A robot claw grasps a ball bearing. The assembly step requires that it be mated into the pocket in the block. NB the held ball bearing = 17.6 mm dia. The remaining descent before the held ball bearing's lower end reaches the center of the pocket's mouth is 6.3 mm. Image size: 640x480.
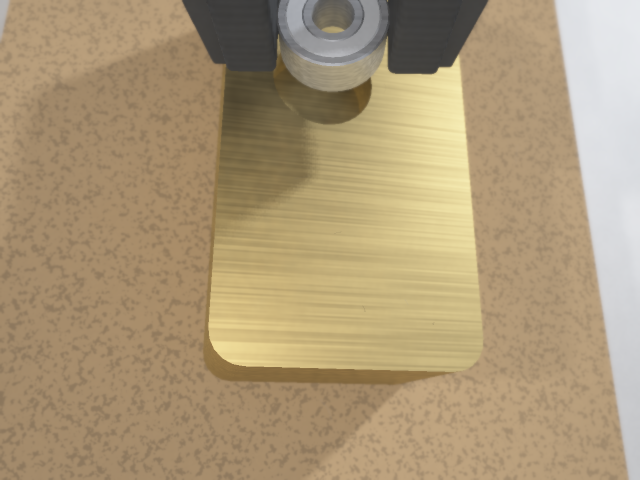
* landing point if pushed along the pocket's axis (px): (324, 66)
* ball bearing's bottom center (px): (332, 44)
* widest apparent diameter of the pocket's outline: 101 px
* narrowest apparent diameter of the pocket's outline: 84 px
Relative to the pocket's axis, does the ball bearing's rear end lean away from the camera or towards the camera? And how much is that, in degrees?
towards, 8°
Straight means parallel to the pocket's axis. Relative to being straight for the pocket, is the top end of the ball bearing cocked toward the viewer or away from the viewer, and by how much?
Toward the viewer, 8°
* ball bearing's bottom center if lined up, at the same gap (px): (332, 58)
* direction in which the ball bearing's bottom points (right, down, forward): [0.01, 0.24, 0.97]
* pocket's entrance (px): (323, 79)
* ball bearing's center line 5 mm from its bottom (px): (332, 26)
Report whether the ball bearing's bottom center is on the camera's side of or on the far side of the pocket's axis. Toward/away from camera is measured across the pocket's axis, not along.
far side
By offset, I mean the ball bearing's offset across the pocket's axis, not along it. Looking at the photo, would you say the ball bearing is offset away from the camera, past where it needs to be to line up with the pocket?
Yes
